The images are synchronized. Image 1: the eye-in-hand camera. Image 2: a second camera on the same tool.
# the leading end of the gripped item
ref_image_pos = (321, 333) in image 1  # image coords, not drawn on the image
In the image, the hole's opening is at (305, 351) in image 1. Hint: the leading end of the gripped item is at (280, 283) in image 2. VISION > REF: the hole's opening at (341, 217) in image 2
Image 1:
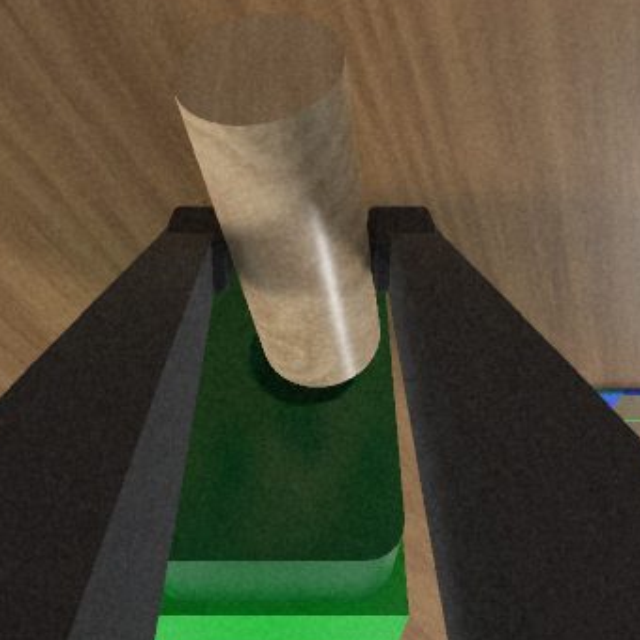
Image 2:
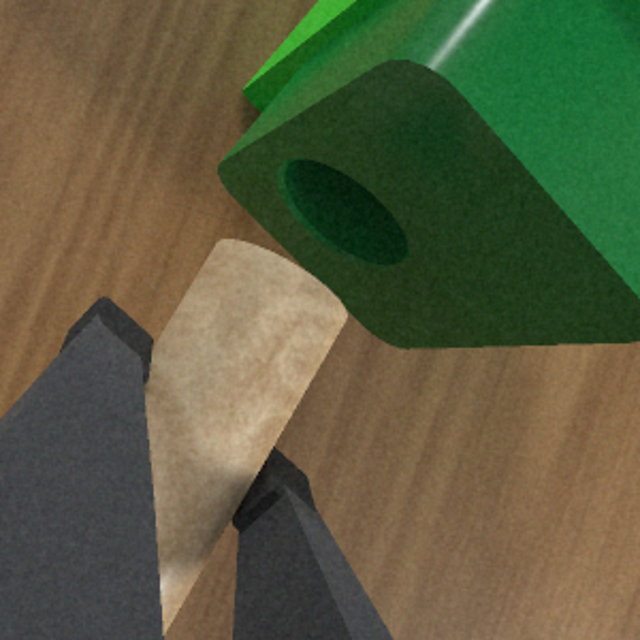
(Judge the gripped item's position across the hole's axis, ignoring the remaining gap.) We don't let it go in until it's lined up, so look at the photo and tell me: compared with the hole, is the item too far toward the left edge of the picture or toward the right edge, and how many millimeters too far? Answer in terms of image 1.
Toward the right edge, 3.0 mm

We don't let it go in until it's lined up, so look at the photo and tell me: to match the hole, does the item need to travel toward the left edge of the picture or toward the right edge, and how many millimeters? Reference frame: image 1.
Toward the left edge, 3.0 mm

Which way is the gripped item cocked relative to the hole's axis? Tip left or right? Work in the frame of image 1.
Right

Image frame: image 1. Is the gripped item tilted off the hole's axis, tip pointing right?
Yes

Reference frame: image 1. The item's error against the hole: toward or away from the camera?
Toward
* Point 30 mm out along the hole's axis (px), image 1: (306, 266)
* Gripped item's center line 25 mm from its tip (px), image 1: (301, 252)
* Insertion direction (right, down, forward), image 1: [0.00, 0.64, 0.77]
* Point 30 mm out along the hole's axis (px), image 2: (226, 361)
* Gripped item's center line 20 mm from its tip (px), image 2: (212, 398)
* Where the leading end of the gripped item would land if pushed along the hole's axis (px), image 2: (348, 198)
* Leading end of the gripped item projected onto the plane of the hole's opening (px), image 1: (319, 378)

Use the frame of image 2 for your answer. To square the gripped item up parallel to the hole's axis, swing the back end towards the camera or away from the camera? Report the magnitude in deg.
3 deg towards

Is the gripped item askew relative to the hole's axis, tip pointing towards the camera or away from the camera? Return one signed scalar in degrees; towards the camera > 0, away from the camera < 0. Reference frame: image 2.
+3

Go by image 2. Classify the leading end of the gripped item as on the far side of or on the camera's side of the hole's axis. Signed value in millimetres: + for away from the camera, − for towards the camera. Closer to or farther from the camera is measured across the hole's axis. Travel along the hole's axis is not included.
-7.0
